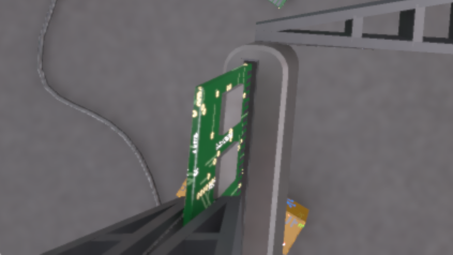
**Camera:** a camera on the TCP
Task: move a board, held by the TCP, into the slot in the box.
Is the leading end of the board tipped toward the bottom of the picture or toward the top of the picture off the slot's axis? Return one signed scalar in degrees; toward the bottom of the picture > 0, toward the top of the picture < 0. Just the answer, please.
0.0
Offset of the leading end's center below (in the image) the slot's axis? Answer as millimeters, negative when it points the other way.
0
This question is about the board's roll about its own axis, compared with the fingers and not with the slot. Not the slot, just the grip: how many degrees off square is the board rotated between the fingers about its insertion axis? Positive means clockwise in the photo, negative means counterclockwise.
5.3°
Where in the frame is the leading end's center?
[238, 184]
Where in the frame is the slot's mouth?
[239, 185]
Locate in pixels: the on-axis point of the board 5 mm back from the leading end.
[232, 191]
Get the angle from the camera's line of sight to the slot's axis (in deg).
24.3°
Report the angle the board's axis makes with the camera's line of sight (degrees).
24.2°
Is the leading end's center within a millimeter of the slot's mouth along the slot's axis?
Yes
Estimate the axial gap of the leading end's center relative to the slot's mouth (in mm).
1 mm
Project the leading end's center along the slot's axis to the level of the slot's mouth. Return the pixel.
[239, 183]
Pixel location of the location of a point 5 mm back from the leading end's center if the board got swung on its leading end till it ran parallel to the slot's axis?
[232, 191]
